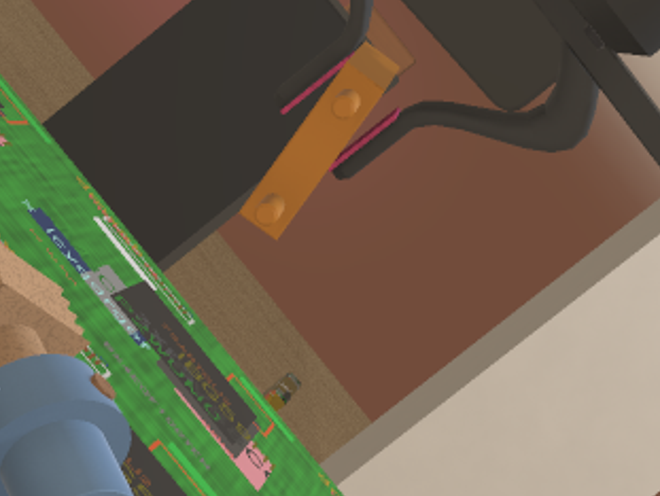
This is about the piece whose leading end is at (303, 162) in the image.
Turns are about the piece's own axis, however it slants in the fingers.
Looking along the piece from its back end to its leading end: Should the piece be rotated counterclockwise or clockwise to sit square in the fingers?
counterclockwise

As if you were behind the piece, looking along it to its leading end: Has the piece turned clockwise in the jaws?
yes

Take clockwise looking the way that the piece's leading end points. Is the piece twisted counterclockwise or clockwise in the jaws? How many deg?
clockwise, 15°

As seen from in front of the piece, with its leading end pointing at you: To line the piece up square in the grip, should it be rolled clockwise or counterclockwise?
clockwise
